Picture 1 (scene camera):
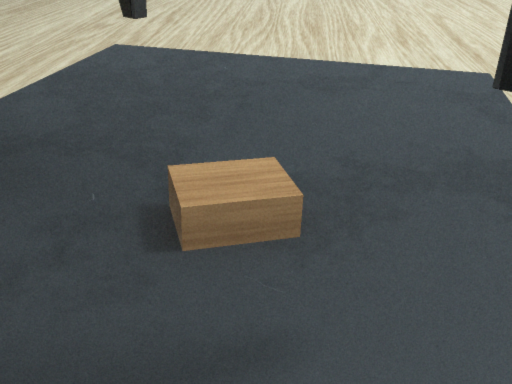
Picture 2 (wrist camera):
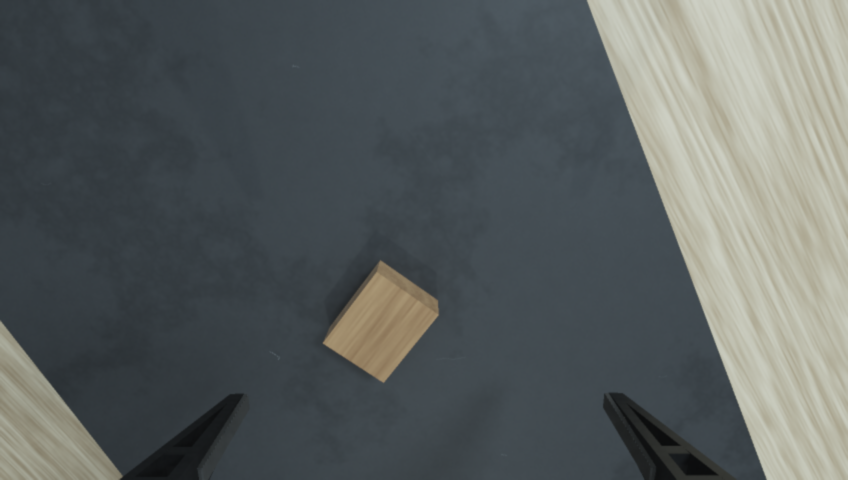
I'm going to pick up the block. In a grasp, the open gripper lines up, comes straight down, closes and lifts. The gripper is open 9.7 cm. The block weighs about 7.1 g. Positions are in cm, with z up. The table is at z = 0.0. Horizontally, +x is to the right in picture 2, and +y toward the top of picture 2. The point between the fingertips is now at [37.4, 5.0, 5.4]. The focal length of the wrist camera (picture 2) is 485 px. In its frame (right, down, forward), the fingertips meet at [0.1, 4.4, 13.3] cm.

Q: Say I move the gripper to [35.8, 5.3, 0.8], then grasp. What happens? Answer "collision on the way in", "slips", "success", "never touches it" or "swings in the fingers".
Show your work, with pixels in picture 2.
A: Open fingertips: [250, 320] and [516, 319]
Their height above the table: 0.8 cm
Way in: clear.
The fingers overlap it by 0.6 cm from their tips.
Width at the pads: 3.6 cm
Once gripped, the pads press on it about 20° from head-on.
Weight: about 7.1 g
Center of mass: [381, 321], 0.1 cm horizontally from the middle of where it's gripped
The pads can hold that.
Answer: success
